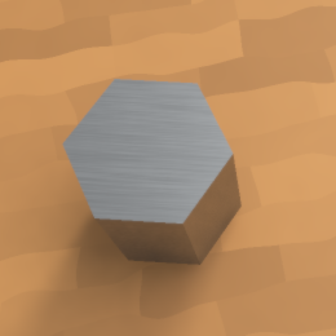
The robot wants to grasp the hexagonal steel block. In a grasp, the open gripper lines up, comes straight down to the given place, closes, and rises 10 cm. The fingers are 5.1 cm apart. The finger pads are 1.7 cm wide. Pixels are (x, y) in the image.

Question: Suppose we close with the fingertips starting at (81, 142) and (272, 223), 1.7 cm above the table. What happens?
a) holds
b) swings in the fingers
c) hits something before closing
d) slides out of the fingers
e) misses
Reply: a
